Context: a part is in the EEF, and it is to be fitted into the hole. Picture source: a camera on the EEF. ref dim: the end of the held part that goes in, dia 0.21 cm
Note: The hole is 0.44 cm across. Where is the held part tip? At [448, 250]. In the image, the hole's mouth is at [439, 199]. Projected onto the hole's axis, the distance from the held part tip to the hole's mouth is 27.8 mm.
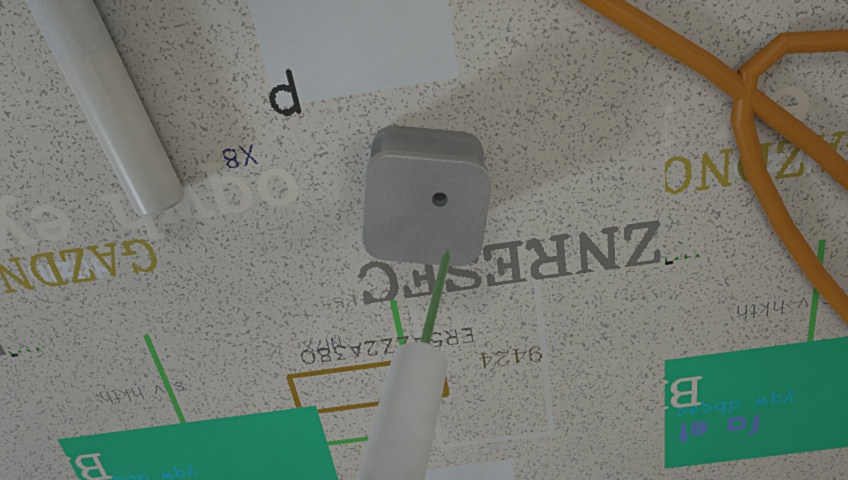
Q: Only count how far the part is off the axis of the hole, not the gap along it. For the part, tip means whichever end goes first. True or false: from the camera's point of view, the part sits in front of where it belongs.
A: False
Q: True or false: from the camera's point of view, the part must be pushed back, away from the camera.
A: False
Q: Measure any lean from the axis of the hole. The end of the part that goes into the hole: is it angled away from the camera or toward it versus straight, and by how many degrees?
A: Toward the camera, 11°
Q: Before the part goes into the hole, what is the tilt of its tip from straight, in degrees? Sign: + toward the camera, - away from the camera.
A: +11°
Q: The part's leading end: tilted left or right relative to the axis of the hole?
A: right
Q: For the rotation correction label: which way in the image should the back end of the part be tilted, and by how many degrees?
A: Right, 11°
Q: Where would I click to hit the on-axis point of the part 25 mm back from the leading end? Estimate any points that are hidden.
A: [429, 323]
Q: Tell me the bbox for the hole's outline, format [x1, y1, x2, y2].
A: [431, 192, 447, 207]
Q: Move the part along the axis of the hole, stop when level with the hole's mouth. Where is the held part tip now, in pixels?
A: [444, 204]
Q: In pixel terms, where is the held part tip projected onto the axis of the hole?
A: [442, 244]
